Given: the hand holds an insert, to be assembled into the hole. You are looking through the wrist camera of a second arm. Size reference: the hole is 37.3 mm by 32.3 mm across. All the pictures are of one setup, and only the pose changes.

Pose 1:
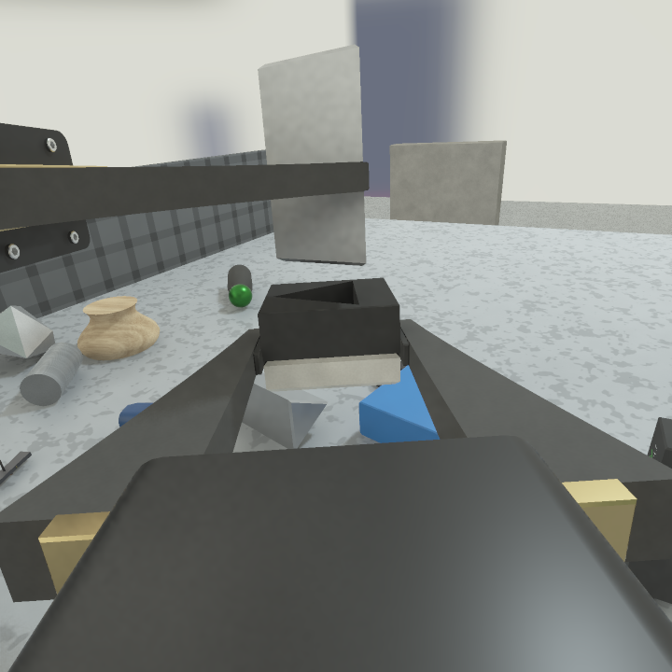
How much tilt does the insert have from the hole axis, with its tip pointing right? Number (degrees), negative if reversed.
0
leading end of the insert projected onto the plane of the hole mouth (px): (337, 298)

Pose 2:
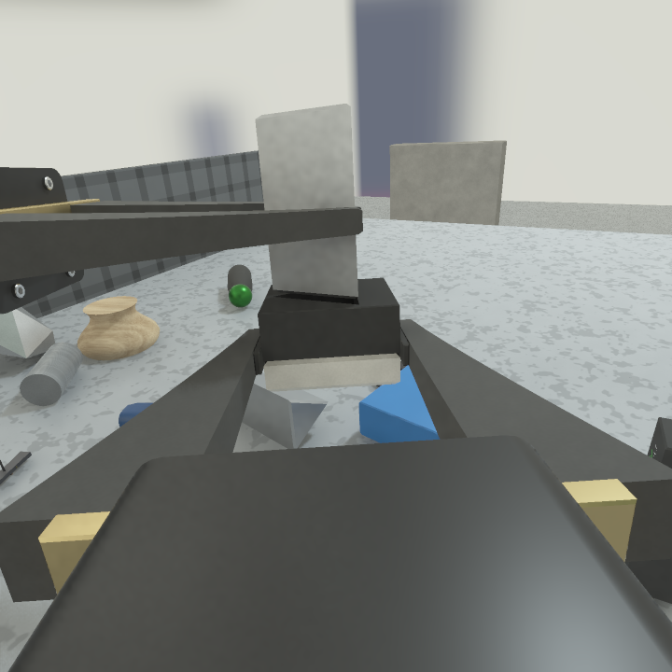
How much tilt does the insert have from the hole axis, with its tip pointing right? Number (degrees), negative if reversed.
0
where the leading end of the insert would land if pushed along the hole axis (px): (328, 293)

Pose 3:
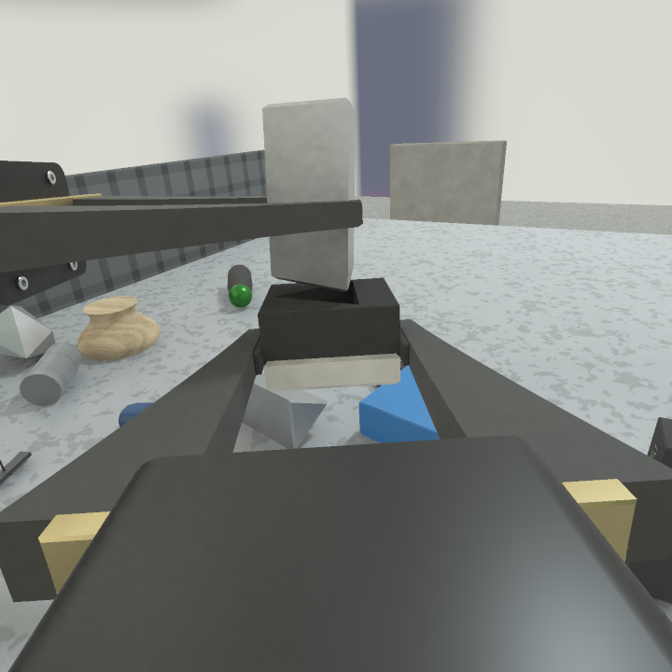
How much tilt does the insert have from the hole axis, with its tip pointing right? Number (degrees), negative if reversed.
-3
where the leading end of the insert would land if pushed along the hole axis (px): (324, 290)

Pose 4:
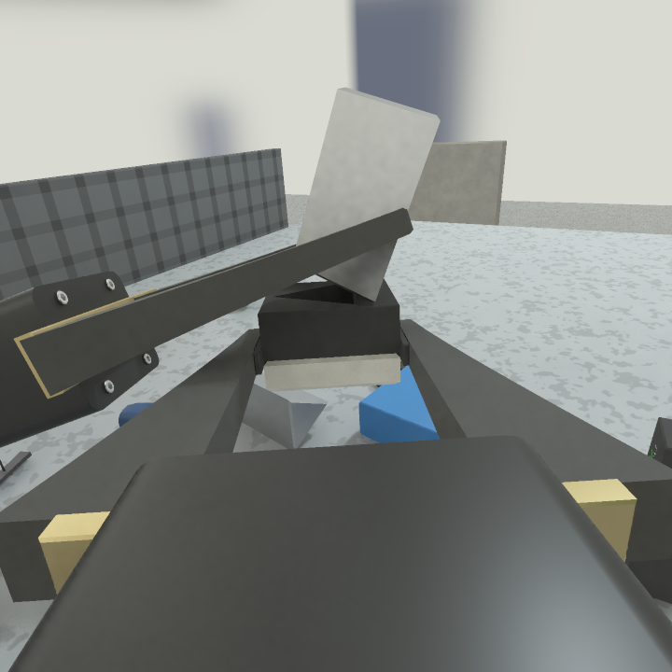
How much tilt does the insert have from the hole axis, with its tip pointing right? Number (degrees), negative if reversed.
-20
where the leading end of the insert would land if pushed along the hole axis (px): (345, 292)

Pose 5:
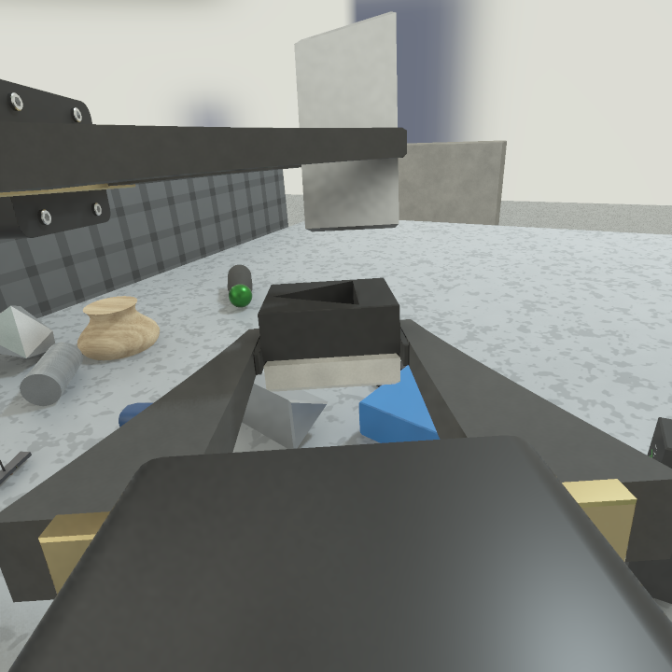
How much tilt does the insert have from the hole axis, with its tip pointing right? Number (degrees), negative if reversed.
0
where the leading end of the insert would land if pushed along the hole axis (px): (365, 294)

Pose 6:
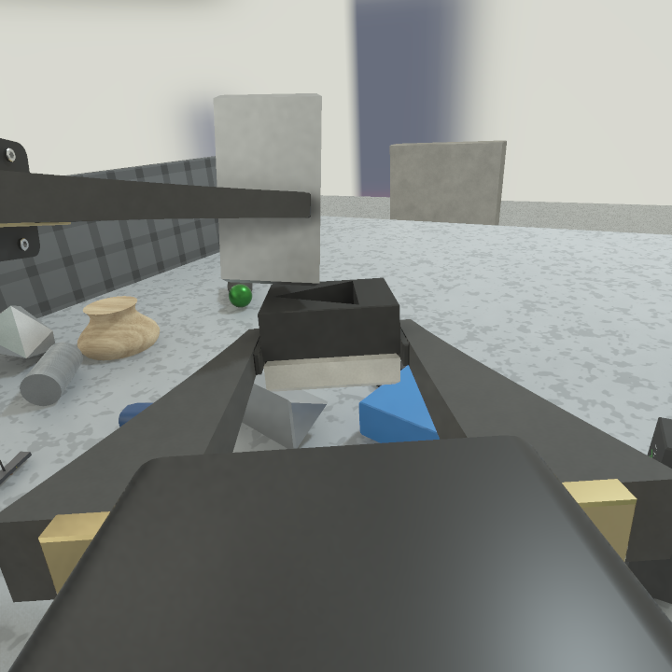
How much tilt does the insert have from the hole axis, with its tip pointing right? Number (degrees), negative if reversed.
-5
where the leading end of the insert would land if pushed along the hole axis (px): (279, 297)

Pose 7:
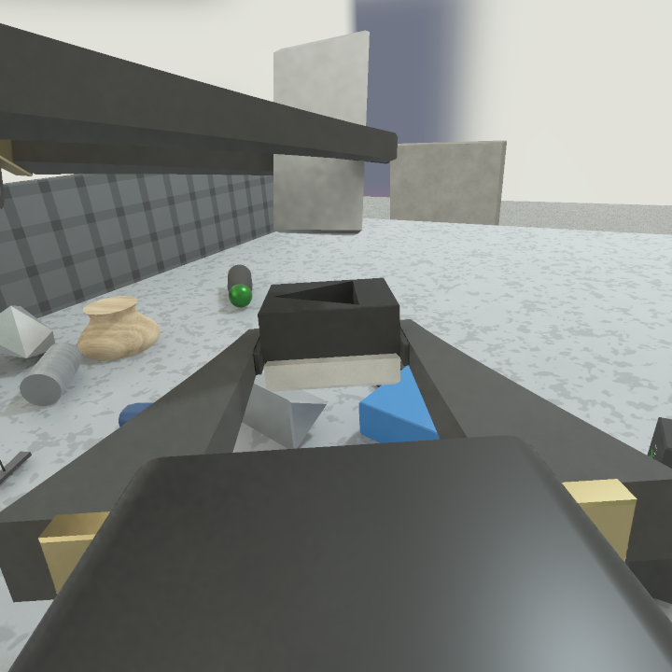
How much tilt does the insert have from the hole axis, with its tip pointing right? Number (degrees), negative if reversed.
-5
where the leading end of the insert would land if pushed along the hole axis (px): (333, 292)

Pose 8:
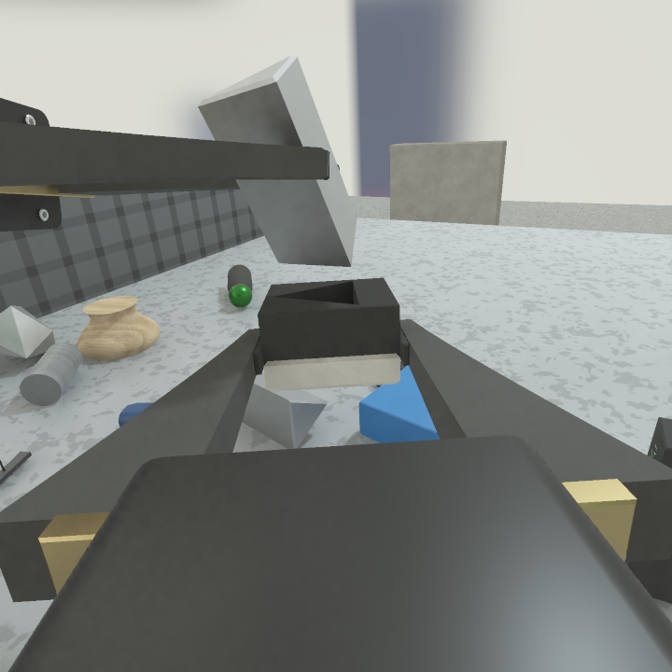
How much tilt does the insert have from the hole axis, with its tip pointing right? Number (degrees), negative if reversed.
18
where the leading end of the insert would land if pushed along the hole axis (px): (331, 291)
